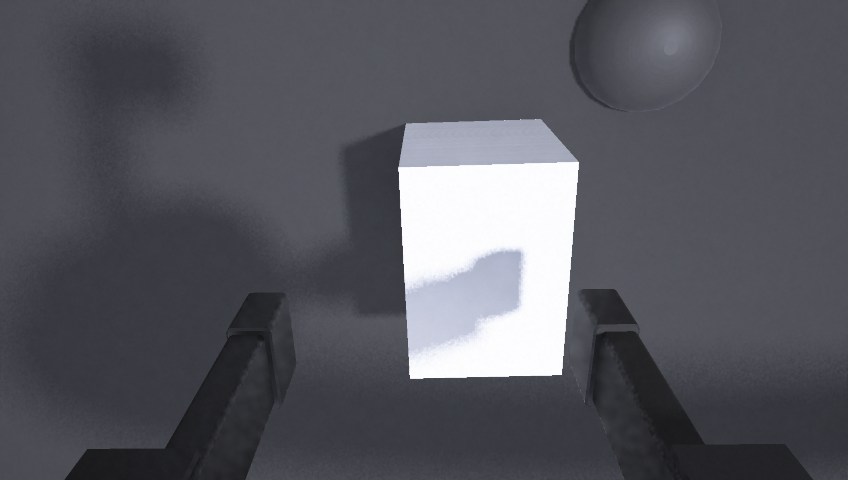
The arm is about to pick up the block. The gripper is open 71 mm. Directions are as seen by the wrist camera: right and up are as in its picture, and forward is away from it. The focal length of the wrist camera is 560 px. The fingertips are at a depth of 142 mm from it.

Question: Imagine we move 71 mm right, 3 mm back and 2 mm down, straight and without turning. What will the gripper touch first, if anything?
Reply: Nothing
